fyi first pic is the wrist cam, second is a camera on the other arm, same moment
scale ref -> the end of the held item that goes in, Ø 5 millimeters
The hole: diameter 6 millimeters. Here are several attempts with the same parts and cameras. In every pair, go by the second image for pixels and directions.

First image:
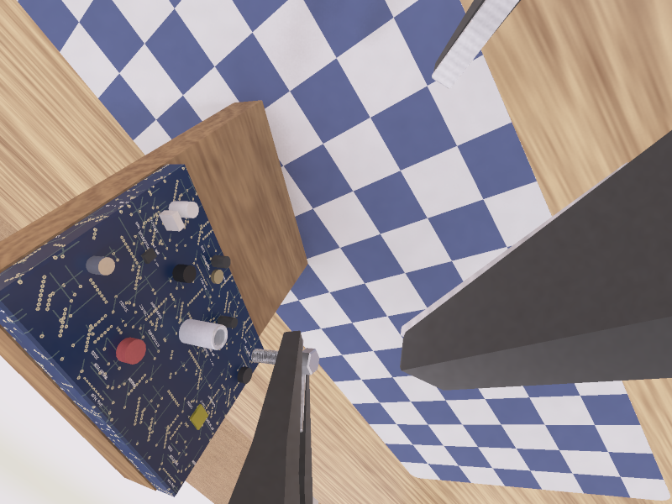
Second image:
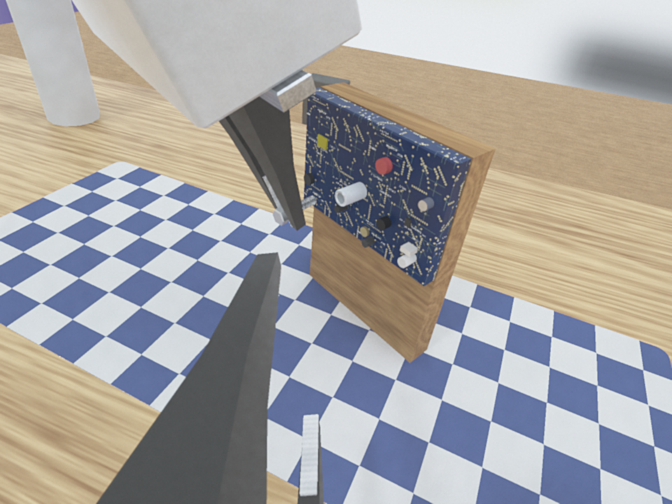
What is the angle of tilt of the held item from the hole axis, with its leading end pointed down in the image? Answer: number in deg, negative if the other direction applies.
-4.9
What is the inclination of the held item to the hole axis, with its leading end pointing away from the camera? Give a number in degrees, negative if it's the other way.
2.5
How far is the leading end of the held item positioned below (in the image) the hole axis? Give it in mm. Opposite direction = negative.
-4.3
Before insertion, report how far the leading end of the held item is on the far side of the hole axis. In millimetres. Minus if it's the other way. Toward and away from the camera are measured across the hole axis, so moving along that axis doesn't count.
6.5
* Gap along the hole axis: 12.2 mm

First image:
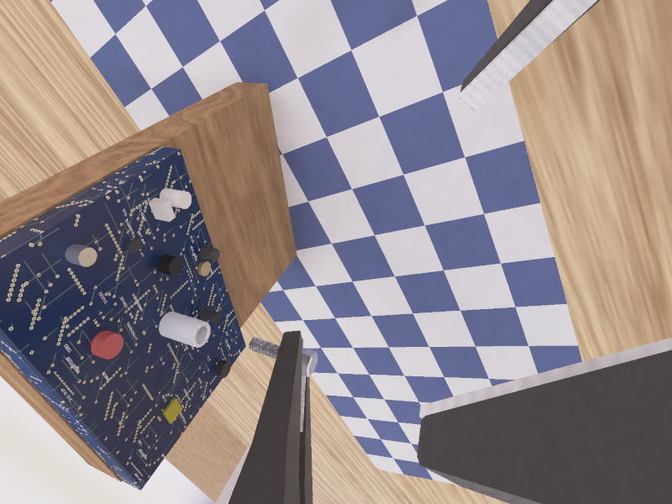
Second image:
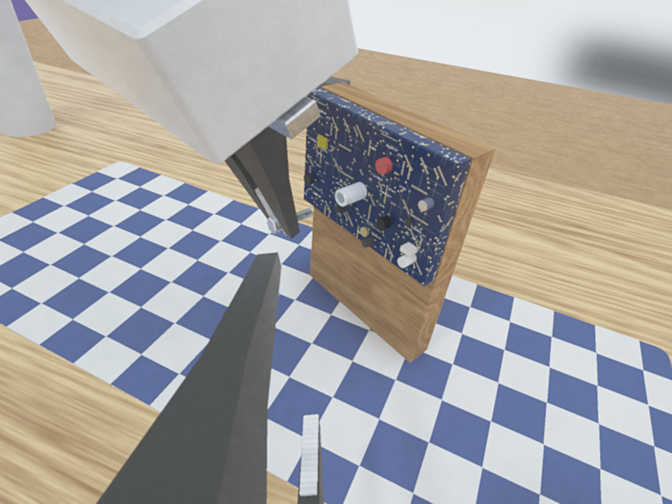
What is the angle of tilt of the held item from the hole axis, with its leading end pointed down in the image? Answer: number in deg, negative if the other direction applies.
1.8
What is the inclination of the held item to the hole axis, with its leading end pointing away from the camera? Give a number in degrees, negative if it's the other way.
-2.0
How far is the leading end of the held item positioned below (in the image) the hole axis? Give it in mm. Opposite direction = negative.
1.0
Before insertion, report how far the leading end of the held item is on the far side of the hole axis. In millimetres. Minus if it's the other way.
9.7
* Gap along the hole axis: 14.6 mm
